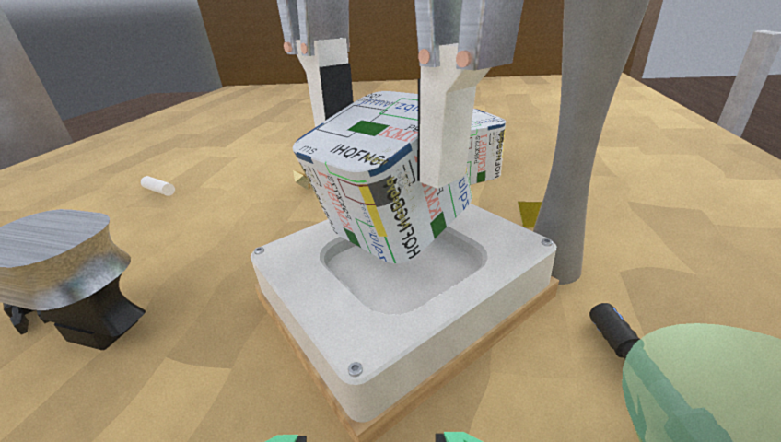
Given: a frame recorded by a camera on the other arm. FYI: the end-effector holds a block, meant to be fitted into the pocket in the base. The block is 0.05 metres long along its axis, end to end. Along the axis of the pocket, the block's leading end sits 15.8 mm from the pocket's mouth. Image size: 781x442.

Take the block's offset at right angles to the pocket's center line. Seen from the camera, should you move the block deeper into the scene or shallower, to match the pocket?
Shallower
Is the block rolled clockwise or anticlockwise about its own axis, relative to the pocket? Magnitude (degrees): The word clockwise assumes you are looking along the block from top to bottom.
Anticlockwise, 6.5°
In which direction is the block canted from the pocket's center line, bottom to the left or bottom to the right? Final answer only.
Right
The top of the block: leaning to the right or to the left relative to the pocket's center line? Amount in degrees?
Left, 11.9°
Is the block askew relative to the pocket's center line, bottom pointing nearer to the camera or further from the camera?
Further
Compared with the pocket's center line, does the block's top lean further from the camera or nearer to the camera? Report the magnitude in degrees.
Nearer, 8.4°
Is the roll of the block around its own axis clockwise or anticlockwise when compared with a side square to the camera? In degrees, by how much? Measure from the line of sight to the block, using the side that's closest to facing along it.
Anticlockwise, 34.9°
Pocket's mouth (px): (401, 252)
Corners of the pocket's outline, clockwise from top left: (313, 250), (409, 207), (496, 255), (388, 322)
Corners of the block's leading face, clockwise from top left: (325, 228), (398, 168), (481, 193), (402, 271)
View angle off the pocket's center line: 53.8°
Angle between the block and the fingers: 17.0°
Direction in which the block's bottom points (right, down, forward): [0.27, 0.74, 0.62]
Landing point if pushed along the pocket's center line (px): (401, 237)
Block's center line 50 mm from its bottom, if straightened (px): (394, 114)
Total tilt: 14.6°
